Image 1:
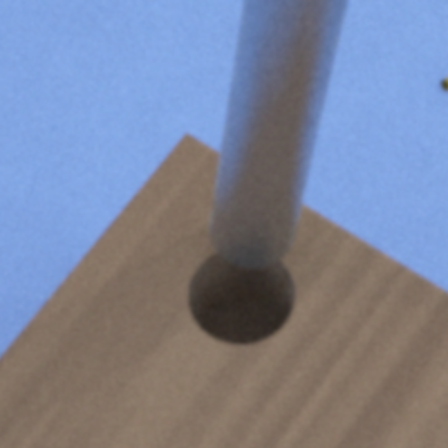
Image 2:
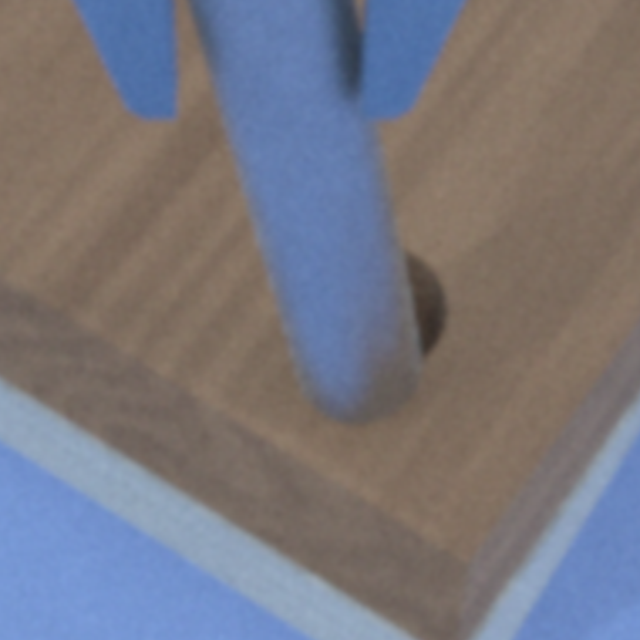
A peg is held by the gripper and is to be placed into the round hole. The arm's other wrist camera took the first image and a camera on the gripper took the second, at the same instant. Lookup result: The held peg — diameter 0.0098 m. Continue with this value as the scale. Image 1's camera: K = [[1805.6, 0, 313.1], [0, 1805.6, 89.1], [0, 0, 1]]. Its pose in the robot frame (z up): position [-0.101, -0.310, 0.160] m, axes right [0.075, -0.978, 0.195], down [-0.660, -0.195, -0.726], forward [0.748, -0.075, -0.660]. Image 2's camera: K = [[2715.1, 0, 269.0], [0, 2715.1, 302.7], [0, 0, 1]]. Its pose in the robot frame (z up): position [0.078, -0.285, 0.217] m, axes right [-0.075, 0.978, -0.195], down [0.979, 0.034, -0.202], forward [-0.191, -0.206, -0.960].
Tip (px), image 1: (251, 230)
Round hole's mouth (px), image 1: (241, 295)
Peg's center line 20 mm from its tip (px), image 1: (270, 134)
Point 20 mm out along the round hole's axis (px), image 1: (235, 214)
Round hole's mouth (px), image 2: (371, 308)
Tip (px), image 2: (359, 366)
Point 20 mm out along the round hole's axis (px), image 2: (379, 179)
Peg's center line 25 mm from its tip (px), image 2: (325, 224)
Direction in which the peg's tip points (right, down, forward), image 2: [0.12, 0.42, 0.90]
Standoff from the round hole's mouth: 3 mm
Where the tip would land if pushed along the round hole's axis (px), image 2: (358, 383)
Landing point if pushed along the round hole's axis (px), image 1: (252, 241)
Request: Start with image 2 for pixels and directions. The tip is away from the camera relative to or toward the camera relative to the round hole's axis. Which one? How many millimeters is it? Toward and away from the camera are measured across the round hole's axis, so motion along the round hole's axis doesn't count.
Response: 7 mm toward
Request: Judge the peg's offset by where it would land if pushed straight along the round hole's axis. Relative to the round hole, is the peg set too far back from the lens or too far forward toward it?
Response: Too far forward toward the lens, 7 mm.
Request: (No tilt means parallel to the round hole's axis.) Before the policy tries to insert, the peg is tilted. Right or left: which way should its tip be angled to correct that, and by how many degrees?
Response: Left, 6.6 degrees
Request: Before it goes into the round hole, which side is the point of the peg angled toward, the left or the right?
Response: It's angled toward the right.
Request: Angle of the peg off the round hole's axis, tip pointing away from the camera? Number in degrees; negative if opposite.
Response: 4.2
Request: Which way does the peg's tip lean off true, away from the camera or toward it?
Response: Away
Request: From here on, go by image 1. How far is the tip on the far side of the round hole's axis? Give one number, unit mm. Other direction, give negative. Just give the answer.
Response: 7
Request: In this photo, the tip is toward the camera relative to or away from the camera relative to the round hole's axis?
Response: Away
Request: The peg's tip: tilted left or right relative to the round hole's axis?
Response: Left
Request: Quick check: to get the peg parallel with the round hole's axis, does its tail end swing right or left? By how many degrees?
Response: 7.1° left
